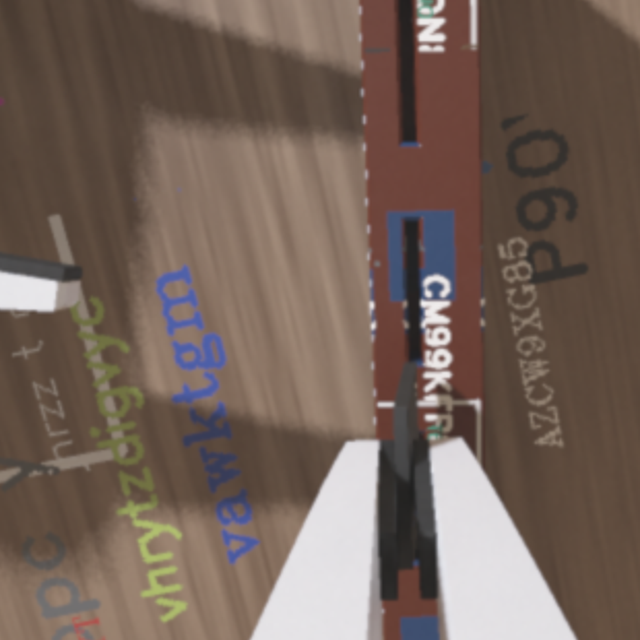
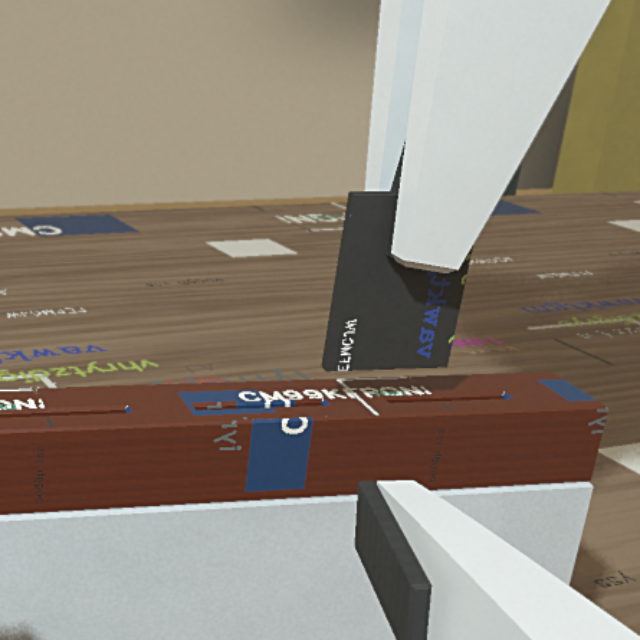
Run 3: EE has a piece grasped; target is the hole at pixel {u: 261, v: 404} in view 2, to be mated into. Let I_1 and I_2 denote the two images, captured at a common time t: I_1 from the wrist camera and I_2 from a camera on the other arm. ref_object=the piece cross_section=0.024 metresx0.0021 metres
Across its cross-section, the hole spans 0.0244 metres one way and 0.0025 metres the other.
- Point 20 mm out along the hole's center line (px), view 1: [416, 310]
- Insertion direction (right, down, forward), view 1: [-0.02, -0.24, 0.97]
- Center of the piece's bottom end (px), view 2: [384, 367]

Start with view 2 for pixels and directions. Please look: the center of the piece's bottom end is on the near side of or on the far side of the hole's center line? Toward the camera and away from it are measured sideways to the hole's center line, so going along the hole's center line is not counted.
Far side

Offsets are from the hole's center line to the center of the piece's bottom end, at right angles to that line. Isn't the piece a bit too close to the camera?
No
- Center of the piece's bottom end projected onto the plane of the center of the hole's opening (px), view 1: [411, 421]

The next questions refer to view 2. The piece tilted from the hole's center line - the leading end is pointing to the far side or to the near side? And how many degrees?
3° to the far side

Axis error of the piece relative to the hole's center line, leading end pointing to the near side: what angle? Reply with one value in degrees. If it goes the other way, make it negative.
-3
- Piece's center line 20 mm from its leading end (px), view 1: [407, 465]
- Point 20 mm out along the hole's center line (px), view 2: [273, 296]
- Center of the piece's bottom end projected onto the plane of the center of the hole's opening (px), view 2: [379, 401]
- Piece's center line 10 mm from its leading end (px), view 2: [394, 315]
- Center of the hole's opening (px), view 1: [414, 293]

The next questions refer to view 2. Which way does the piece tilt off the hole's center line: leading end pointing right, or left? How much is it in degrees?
1° left
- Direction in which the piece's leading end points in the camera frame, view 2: [-0.06, 0.88, 0.46]
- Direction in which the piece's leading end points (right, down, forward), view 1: [0.04, -0.24, 0.97]
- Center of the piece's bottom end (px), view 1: [412, 431]

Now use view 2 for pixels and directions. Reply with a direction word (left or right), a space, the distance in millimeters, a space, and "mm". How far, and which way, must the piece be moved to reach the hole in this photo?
left 21 mm

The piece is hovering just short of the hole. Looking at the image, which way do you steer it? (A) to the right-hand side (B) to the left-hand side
B
